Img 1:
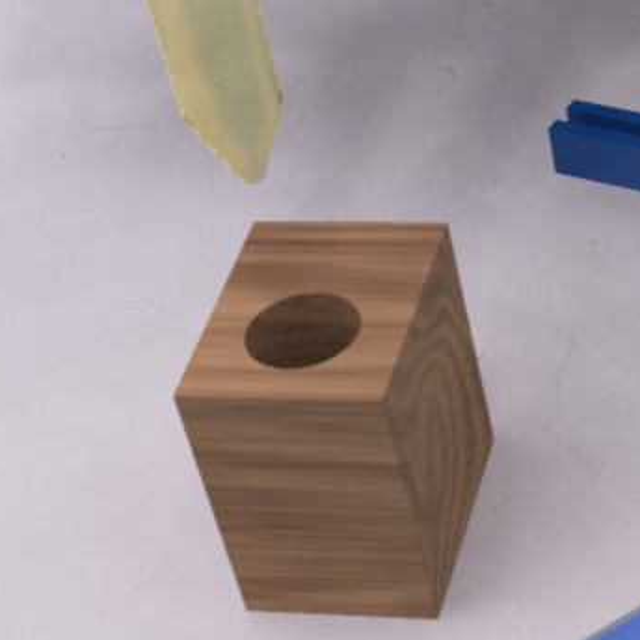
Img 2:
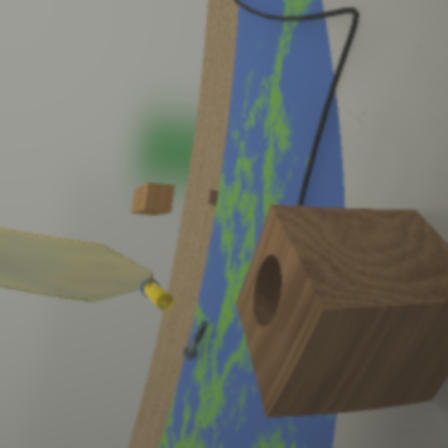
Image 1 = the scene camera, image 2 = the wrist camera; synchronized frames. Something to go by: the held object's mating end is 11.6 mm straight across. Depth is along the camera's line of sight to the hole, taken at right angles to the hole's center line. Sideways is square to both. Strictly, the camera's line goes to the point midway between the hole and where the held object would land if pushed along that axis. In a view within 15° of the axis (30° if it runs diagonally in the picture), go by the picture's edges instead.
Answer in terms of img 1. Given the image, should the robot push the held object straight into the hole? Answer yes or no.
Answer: Yes. It's lined up and straight, so push it straight in.
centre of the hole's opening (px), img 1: [302, 330]
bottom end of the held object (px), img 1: [253, 177]
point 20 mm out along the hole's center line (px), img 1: [265, 198]
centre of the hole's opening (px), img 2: [266, 290]
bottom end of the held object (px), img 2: [151, 279]
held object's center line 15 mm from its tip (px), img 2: [73, 269]
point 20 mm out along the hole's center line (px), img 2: [169, 284]
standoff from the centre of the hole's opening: 23.5 mm
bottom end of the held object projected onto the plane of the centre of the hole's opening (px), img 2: [266, 287]
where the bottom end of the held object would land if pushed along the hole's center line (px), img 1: [298, 333]
